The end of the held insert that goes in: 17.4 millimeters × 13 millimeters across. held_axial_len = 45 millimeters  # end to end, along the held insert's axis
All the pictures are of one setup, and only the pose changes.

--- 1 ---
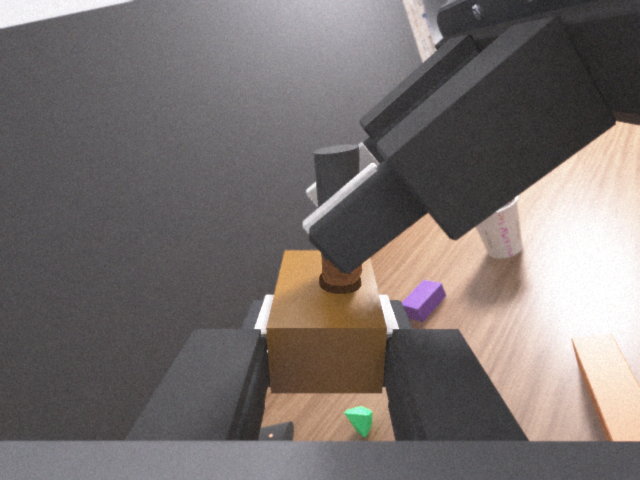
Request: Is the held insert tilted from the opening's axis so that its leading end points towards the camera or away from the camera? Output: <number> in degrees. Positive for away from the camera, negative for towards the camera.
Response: -4
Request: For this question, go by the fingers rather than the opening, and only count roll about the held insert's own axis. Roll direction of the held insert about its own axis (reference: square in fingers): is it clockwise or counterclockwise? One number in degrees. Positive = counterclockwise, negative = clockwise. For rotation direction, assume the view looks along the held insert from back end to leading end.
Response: -20
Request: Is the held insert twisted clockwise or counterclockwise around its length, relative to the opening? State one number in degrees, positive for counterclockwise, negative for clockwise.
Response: -19
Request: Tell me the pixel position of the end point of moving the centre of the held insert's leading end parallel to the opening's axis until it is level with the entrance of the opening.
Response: [342, 282]

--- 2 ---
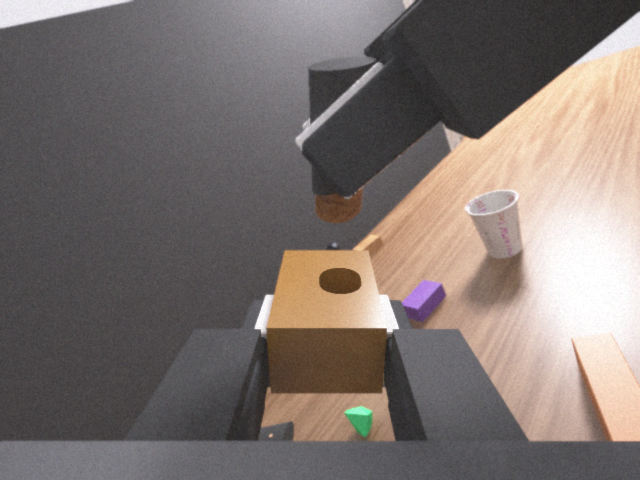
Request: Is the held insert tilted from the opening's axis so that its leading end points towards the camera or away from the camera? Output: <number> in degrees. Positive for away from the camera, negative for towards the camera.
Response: 10
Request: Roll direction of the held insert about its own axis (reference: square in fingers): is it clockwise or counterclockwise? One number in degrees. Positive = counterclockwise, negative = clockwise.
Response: -32
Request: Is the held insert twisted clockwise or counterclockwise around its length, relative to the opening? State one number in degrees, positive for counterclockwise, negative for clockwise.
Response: -32
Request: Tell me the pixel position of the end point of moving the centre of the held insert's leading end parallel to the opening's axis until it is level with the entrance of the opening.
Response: [337, 285]

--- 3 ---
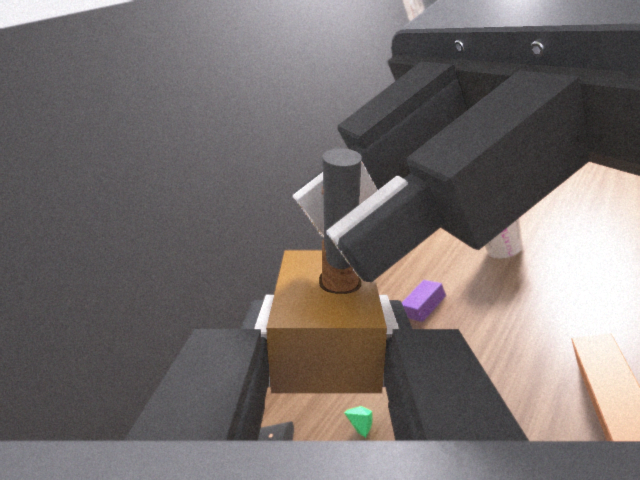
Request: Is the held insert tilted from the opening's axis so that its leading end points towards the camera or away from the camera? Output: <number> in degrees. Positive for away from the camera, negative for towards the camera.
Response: 0
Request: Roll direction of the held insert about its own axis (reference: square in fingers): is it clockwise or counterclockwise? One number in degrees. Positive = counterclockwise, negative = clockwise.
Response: -23
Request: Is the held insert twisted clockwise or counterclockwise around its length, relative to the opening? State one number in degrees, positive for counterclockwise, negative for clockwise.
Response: 0
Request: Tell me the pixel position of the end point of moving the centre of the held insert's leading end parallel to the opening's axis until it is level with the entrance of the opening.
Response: [339, 281]

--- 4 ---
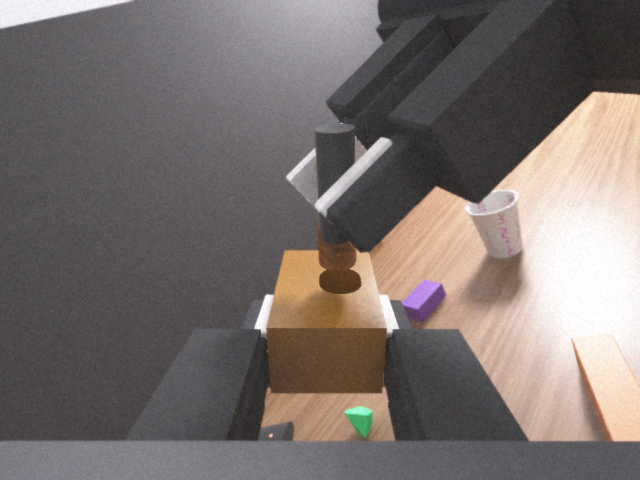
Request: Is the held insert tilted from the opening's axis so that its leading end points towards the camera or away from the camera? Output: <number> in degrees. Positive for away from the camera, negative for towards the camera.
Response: -1
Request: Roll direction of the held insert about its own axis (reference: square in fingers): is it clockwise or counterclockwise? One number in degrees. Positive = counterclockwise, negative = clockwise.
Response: -25
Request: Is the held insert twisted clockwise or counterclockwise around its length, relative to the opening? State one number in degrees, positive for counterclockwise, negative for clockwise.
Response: -5
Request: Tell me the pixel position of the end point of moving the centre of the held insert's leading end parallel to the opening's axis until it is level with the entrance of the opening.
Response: [337, 283]
